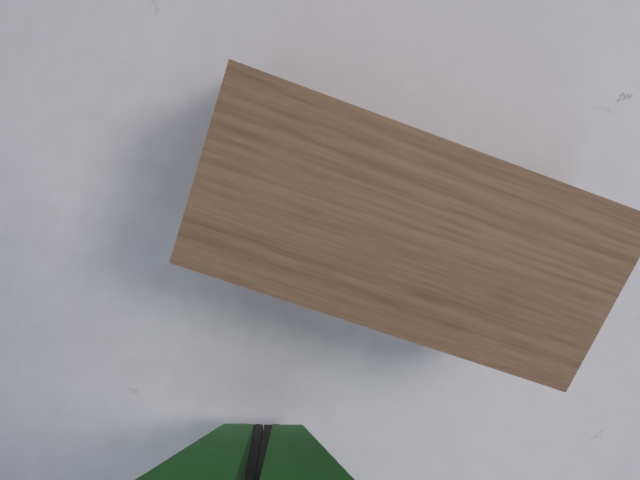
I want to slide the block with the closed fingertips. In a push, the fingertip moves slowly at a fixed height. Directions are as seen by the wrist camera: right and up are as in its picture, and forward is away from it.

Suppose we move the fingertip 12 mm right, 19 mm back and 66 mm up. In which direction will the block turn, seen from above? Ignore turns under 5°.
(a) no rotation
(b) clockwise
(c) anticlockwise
b

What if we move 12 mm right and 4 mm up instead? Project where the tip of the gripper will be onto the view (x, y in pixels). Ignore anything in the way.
[322, 413]

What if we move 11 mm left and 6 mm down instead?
[210, 461]
